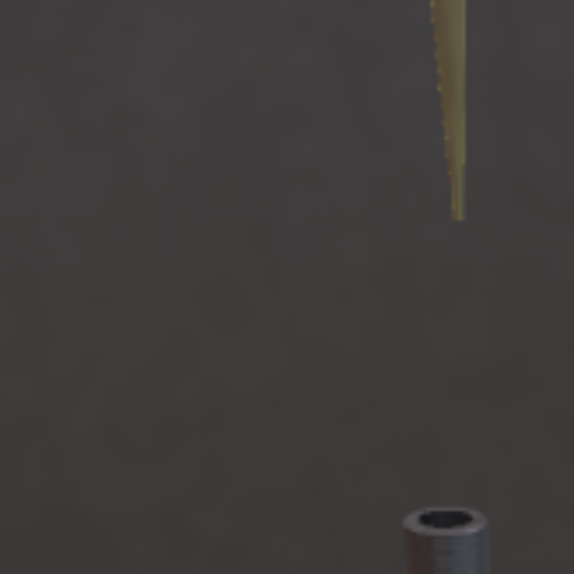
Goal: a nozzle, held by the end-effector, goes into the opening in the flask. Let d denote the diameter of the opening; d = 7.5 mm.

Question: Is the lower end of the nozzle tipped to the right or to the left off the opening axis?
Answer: Right
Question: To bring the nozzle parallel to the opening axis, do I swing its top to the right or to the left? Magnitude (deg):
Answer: Right, 2°
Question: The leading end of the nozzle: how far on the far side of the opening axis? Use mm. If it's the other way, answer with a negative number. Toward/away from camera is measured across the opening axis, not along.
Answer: -0.7
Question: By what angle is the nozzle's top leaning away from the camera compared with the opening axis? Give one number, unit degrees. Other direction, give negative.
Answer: -8
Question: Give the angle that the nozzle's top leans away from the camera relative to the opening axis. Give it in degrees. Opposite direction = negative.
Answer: -8
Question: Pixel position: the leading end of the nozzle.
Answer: (459, 219)
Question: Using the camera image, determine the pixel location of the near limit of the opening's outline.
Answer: (445, 528)
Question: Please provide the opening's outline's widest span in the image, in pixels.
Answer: 56 px
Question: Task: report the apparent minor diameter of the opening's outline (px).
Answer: 18 px
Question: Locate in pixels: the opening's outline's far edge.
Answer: (445, 510)
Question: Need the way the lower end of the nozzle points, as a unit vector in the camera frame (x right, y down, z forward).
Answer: [0.07, 0.90, 0.42]
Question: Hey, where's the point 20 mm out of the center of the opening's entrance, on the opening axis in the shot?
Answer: (442, 374)
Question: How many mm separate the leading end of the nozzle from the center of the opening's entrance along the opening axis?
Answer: 40.4 mm
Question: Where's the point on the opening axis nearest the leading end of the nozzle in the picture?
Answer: (440, 218)
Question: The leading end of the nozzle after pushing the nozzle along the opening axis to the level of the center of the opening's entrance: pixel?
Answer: (463, 520)
